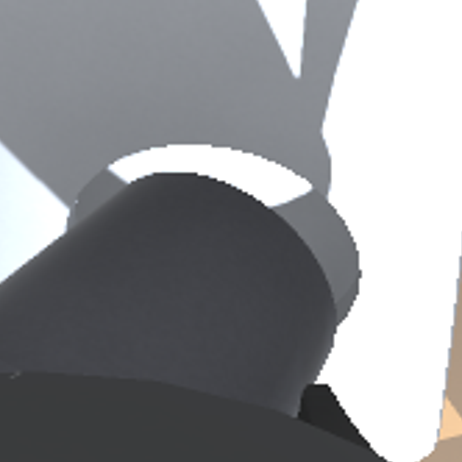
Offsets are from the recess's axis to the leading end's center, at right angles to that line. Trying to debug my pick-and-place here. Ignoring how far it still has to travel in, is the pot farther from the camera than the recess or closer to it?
Closer
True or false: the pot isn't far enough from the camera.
True
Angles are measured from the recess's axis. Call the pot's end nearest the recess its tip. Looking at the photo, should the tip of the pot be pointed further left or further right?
It should be pointed further left.
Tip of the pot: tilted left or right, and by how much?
Right by 20°
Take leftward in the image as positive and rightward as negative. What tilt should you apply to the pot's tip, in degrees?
20°
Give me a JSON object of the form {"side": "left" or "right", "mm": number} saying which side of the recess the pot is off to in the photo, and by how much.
{"side": "right", "mm": 1.0}
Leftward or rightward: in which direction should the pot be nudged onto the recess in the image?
Leftward
